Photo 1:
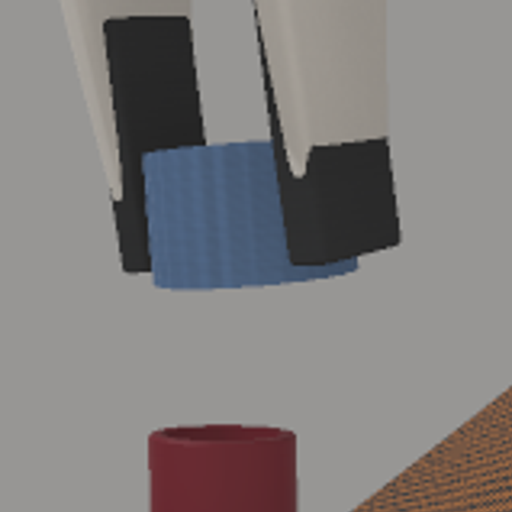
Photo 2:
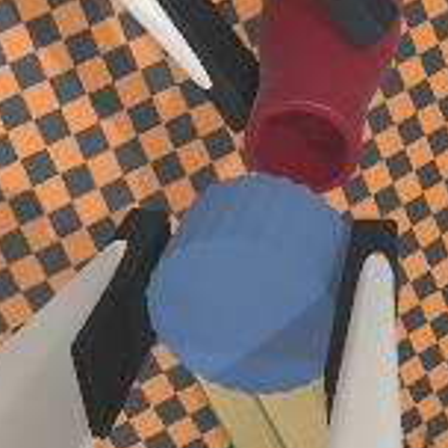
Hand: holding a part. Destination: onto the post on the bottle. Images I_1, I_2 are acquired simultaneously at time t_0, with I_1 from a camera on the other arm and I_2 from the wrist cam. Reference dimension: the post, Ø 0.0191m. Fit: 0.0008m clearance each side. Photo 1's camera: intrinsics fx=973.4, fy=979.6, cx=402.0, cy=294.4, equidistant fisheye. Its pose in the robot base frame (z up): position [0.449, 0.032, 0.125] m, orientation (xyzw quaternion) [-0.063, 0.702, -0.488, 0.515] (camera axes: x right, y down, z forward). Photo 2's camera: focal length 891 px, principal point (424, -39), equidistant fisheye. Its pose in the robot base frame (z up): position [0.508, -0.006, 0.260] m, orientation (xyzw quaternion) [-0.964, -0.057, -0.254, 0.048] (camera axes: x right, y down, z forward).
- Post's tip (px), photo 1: (222, 433)
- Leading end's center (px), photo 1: (255, 275)
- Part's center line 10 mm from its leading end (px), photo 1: (249, 197)
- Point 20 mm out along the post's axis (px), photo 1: (222, 275)
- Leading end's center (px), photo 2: (268, 251)
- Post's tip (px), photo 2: (301, 150)
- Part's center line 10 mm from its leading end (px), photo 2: (252, 292)
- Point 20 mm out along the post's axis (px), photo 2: (282, 234)
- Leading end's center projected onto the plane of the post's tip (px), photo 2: (287, 167)
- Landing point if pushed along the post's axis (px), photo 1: (255, 432)
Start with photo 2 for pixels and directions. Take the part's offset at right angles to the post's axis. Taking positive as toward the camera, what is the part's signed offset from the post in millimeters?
-4.0 mm
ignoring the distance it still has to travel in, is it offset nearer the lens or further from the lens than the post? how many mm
further from the lens, 4.0 mm
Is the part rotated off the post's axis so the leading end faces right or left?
Right
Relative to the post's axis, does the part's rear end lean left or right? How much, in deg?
4° left
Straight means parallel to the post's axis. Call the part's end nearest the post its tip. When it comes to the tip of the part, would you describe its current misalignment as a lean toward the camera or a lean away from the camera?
Away
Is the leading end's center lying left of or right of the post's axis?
Left
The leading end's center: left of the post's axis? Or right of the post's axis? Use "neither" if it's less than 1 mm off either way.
Left
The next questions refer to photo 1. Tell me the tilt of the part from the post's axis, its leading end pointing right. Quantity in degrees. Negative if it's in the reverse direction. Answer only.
+5
